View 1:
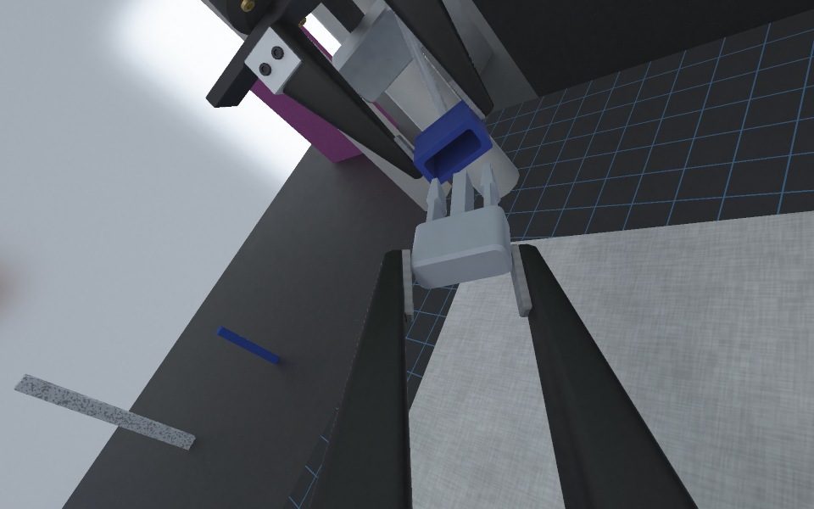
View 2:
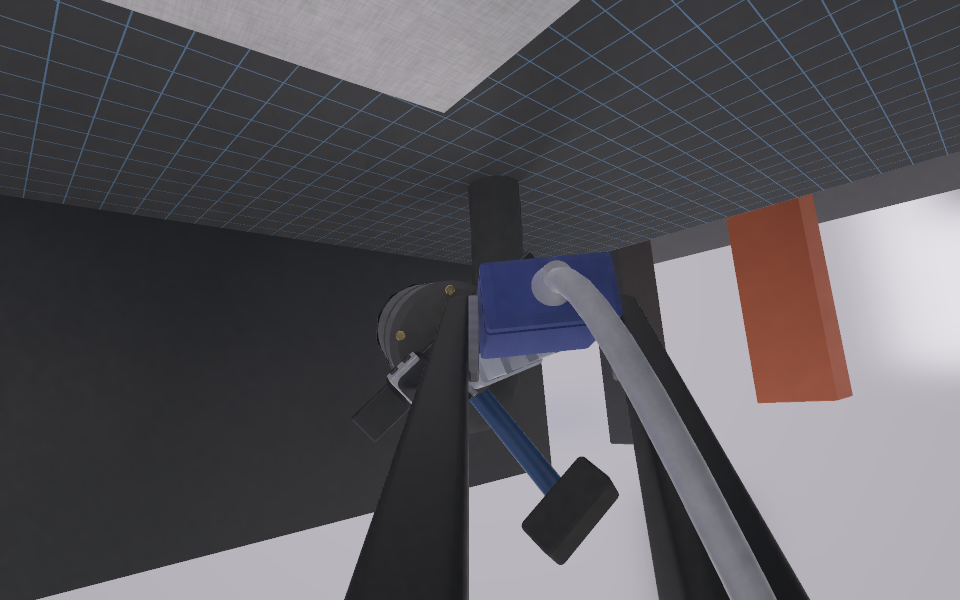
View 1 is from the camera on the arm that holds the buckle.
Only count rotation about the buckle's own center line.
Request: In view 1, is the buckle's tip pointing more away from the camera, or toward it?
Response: away
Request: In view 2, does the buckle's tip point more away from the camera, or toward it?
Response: toward
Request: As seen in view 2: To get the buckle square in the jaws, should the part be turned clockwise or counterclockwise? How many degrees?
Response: counterclockwise, 22 deg
